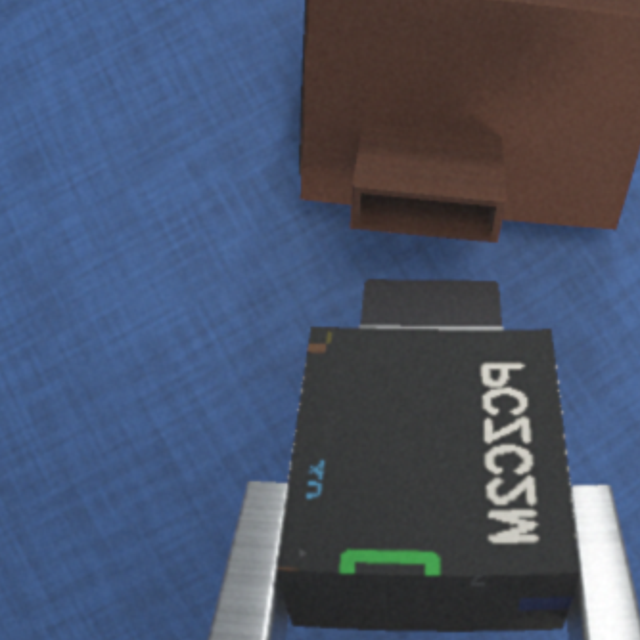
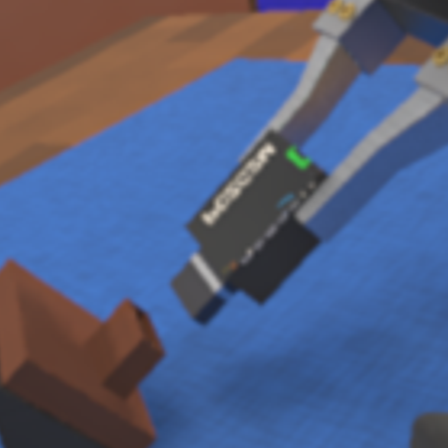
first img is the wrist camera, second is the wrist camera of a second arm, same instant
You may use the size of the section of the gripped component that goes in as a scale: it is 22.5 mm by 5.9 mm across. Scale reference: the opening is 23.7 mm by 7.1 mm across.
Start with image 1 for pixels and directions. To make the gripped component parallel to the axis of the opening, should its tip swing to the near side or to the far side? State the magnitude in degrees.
0°

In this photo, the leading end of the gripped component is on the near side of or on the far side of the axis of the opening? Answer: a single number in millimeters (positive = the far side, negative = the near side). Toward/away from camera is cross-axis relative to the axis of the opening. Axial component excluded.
7.0

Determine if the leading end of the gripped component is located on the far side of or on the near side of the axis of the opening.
Far side

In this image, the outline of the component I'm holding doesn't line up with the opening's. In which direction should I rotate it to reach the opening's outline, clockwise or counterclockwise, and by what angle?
Clockwise, 6°.

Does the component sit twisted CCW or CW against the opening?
It sits twisted 6° CCW.

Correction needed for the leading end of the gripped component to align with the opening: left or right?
Left

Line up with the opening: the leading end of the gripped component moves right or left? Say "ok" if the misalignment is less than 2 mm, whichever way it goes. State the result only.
ok

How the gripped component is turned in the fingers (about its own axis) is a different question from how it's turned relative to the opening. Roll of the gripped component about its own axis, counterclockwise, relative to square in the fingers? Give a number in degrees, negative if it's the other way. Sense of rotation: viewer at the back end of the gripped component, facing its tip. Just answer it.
0

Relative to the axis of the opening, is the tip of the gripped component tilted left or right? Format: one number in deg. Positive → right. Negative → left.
-1
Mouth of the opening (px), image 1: [426, 215]
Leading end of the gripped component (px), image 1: [431, 291]
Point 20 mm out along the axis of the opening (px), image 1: [423, 294]
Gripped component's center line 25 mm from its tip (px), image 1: [430, 406]
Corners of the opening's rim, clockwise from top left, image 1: [360, 193], [496, 206], [490, 237], [358, 224]
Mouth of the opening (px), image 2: [146, 324]
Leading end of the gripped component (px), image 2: [185, 305]
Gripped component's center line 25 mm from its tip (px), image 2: [239, 246]
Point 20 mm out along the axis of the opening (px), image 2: [188, 277]
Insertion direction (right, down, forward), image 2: [-0.66, 0.72, 0.22]
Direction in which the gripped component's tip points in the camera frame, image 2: [-0.66, 0.72, 0.21]
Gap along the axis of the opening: 12.0 mm
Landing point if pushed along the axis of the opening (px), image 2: [160, 332]
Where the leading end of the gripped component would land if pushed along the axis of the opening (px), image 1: [433, 245]

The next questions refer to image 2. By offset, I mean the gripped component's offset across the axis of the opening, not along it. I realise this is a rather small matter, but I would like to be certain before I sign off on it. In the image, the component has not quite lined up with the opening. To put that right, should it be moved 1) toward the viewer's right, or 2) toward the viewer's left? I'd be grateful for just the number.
2
